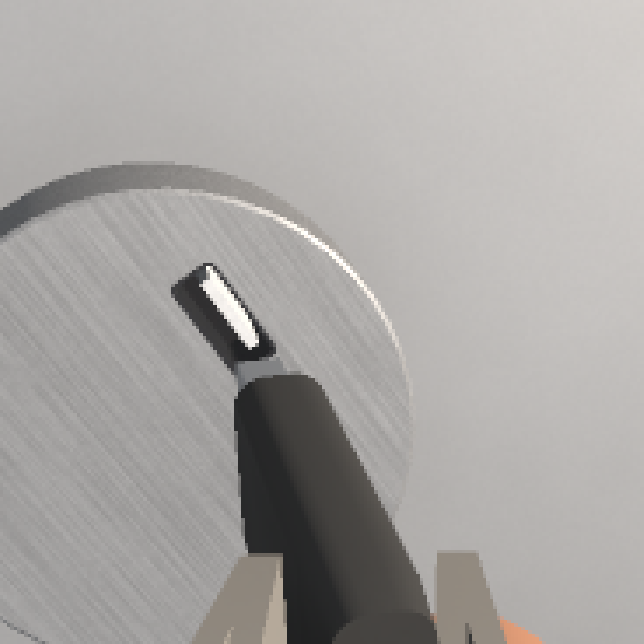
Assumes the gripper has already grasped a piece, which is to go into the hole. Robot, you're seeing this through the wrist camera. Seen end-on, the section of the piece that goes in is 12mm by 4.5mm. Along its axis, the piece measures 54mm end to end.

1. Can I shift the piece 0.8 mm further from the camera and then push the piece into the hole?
No. That move goes the wrong way. Swing the piece's tail end 4° nearer to the camera, pivoting on its tip. Twist it 31° anticlockwise, as seen from its tail end. Move the piece 0.8 mm nearer to the camera. Then push it straight in.
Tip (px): (262, 415)
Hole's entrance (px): (224, 320)
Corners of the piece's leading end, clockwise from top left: (235, 361), (281, 356), (288, 468), (243, 473)
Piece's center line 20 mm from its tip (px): (299, 505)
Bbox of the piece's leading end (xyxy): [235, 356, 288, 473]
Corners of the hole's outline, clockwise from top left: (173, 289), (209, 263), (274, 349), (239, 374)
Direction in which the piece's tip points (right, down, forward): [-0.28, -0.45, 0.85]
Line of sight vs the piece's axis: 25°
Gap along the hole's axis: 31.2 mm
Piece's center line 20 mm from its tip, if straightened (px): (290, 491)
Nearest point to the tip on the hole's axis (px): (257, 409)
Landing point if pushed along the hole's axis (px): (228, 326)
